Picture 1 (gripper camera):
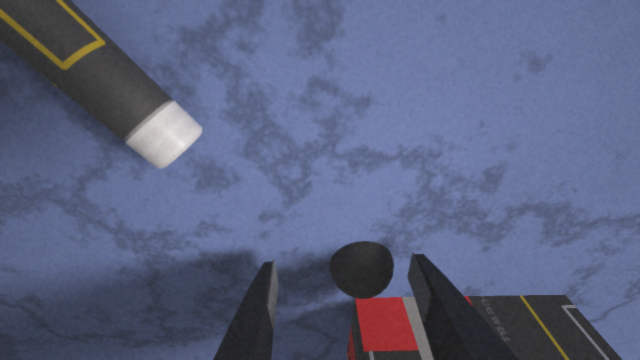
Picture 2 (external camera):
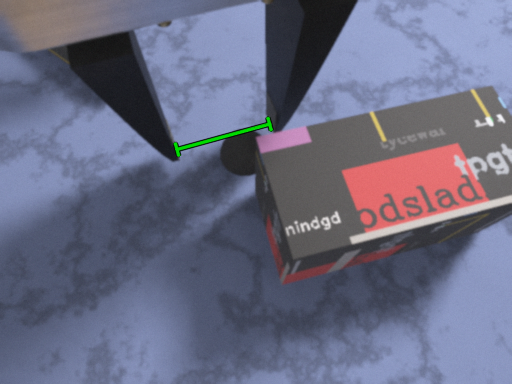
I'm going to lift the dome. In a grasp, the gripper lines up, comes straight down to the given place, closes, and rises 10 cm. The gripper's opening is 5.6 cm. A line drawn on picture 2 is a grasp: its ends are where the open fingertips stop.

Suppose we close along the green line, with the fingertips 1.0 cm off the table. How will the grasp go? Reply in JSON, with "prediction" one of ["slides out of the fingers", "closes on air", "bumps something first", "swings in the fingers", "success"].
{"prediction": "slides out of the fingers"}
